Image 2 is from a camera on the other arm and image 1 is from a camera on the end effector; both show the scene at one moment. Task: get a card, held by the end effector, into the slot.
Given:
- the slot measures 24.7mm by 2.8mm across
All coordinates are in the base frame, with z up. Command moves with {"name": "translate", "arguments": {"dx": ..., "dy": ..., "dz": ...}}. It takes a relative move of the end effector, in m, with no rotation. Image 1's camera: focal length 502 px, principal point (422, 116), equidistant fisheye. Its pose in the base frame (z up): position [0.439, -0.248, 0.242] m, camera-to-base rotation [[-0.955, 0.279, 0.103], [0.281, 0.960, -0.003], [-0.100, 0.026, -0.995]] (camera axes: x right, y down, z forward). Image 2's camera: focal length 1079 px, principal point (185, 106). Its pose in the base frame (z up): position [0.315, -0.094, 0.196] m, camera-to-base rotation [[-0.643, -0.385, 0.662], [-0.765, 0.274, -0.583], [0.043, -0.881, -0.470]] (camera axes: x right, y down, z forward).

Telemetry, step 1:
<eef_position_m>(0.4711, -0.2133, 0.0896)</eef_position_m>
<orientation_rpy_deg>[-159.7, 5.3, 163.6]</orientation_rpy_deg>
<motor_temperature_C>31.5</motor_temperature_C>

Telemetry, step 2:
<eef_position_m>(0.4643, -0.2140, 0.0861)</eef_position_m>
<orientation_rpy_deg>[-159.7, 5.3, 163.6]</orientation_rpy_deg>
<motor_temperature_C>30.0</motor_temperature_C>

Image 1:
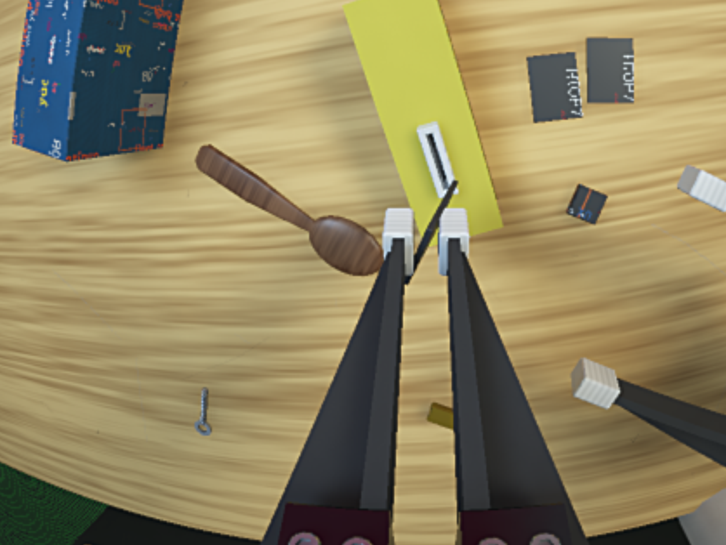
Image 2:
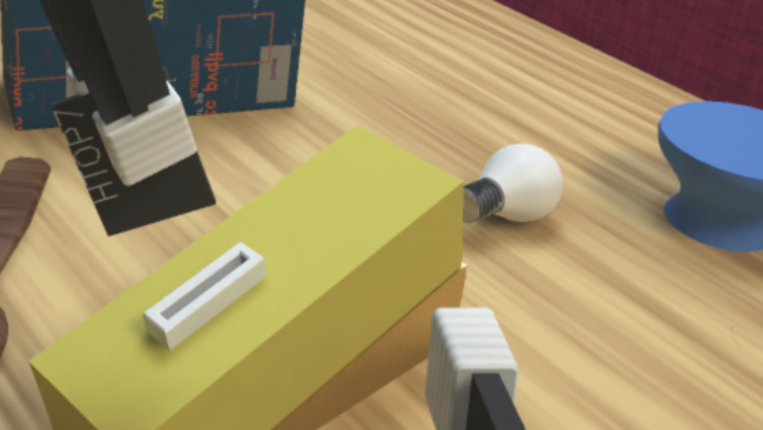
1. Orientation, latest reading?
[-159.7, 5.3, 163.6]
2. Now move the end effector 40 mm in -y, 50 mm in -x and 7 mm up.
{"name": "translate", "arguments": {"dx": -0.0500, "dy": -0.0400, "dz": 0.0070}}
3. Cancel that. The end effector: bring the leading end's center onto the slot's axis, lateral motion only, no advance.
{"name": "translate", "arguments": {"dx": 0.0001, "dy": -0.0070, "dz": 0.0018}}
